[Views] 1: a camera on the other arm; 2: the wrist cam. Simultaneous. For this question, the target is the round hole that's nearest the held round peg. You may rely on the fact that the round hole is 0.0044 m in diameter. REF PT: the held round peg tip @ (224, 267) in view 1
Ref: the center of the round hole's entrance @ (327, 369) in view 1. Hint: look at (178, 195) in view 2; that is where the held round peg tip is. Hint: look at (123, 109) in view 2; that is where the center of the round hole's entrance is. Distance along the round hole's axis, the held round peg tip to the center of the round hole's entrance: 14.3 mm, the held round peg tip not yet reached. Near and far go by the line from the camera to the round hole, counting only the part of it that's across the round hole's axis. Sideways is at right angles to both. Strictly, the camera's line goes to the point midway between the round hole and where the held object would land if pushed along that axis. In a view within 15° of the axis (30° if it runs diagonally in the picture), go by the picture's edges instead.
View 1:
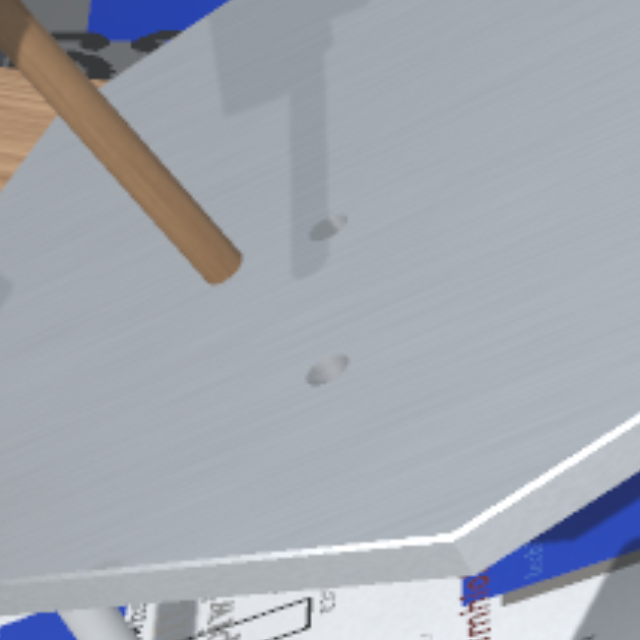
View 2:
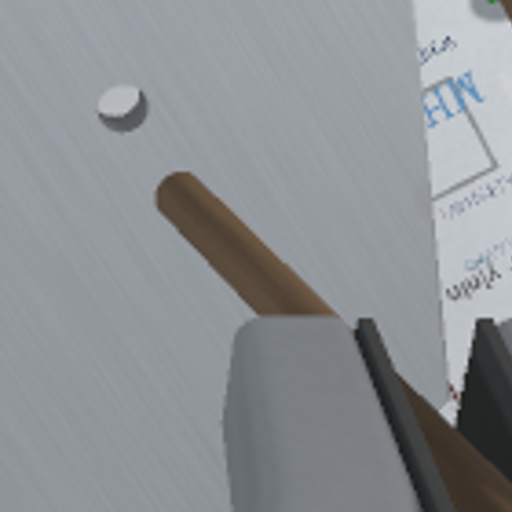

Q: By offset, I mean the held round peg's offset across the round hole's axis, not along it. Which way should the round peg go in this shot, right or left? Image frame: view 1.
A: It should go right.
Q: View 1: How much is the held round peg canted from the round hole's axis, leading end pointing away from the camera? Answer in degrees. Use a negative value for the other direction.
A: 6.5
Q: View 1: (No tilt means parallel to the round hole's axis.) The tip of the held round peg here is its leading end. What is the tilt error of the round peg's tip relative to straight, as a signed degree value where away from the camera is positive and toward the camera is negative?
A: +6.5°
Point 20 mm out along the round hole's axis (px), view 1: (223, 202)
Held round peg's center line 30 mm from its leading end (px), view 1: (25, 42)
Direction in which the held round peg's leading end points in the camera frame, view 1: [0.65, 0.63, 0.41]
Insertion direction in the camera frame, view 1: [0.55, 0.76, 0.34]
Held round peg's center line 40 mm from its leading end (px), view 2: (413, 433)
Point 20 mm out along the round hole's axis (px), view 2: (167, 196)
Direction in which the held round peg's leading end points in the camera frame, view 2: [-0.18, -0.29, 0.94]
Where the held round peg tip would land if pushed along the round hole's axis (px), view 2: (146, 132)
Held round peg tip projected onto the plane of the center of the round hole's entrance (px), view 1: (298, 385)
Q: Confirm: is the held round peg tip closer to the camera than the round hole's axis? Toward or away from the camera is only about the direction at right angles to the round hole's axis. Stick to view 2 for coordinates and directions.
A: No
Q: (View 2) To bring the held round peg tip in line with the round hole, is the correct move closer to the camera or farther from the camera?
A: Closer
